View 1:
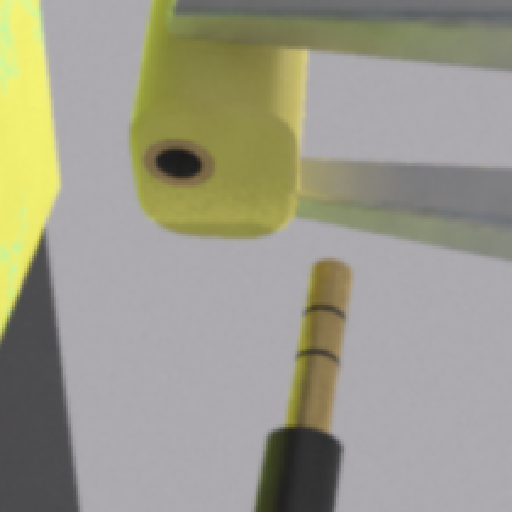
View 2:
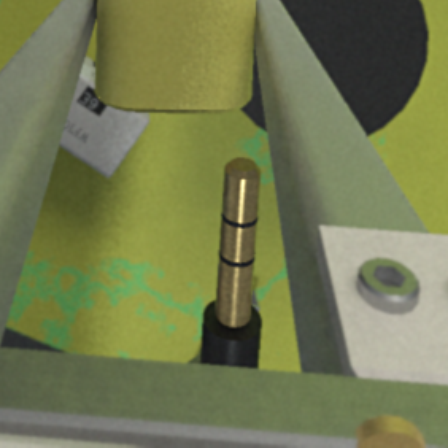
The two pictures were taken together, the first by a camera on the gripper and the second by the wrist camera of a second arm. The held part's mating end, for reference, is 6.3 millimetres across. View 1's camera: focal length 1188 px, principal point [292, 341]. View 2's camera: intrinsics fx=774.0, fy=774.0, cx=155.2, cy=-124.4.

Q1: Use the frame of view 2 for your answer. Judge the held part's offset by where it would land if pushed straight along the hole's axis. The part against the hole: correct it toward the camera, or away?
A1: away
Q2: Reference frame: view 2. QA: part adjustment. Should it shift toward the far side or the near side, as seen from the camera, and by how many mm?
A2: Far side, 20.6 mm
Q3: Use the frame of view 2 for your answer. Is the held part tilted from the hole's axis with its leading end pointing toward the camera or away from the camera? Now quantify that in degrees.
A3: Toward, 5.1°
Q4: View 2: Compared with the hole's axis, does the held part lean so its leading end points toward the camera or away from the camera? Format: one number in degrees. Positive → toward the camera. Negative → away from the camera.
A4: +5.1
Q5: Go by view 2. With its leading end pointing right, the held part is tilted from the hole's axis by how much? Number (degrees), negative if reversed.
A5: +0.8
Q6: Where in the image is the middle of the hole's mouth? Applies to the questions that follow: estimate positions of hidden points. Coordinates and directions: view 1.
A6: [179, 163]
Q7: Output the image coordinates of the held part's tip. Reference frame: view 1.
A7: [332, 267]
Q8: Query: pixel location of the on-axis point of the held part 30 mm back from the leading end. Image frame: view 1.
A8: [304, 444]
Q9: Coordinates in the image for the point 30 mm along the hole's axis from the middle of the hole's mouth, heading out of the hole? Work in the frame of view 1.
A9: [154, 342]
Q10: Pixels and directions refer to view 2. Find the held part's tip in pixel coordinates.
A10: [243, 164]
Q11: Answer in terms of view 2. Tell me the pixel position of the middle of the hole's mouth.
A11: [152, 81]
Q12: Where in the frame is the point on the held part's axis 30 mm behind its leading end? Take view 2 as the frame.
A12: [232, 318]
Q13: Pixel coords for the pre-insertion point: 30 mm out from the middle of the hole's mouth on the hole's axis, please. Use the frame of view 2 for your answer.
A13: [147, 225]
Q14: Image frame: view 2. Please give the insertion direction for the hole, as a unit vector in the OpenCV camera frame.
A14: [0.04, -1.00, -0.09]
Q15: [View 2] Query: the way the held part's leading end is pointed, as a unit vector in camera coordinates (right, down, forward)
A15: [0.04, -0.98, -0.18]
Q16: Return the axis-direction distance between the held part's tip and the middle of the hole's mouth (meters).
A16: 0.0060 m
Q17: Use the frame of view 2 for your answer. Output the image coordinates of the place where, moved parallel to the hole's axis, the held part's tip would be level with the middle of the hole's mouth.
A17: [244, 130]
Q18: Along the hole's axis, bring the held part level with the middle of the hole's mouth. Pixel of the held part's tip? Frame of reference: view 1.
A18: [334, 235]
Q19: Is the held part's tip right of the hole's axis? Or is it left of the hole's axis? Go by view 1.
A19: Right
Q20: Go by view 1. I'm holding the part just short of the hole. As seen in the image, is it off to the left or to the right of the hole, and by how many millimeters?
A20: To the right, 23.5 mm
